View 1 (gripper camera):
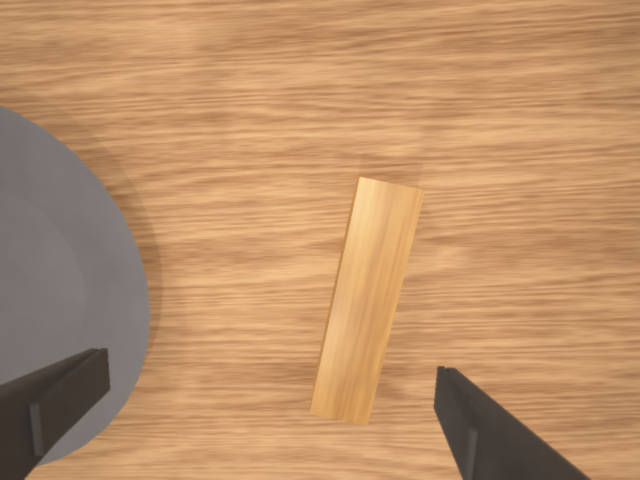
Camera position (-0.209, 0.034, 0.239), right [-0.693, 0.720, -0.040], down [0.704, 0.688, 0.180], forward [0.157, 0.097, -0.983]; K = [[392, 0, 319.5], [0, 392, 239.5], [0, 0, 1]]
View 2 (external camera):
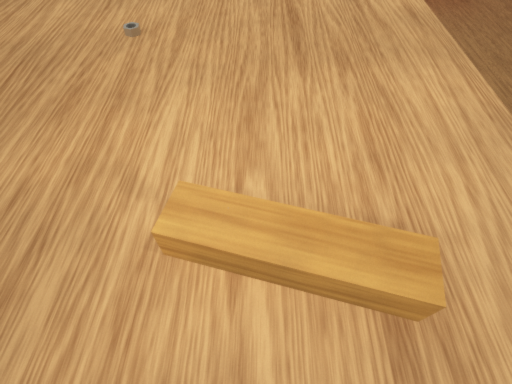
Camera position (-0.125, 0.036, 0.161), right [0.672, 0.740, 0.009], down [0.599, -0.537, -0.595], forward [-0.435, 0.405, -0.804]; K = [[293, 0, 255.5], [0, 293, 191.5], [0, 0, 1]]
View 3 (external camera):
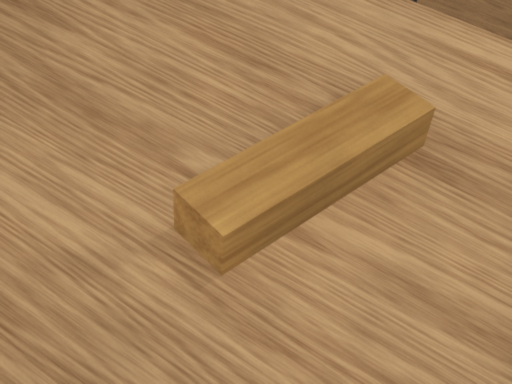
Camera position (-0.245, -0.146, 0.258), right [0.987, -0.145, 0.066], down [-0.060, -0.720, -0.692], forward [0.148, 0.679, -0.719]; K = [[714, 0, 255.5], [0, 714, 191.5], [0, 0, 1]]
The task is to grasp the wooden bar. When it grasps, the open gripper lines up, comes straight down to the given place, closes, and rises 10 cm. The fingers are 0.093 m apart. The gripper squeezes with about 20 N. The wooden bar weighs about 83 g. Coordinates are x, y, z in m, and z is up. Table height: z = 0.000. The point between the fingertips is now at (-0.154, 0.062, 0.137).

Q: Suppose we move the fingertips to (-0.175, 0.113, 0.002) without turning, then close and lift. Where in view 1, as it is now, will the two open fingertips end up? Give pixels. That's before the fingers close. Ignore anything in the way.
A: (314, 293) and (463, 300)

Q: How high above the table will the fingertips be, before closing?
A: 0.002 m

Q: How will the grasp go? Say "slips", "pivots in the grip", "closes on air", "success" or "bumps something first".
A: success

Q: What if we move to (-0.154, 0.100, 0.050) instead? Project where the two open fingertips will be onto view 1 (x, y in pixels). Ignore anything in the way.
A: (263, 332) and (444, 342)

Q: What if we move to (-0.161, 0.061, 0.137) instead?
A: (124, 352) and (452, 370)

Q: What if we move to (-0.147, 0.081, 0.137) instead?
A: (145, 429) and (462, 448)

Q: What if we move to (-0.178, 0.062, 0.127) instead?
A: (176, 301) and (485, 316)
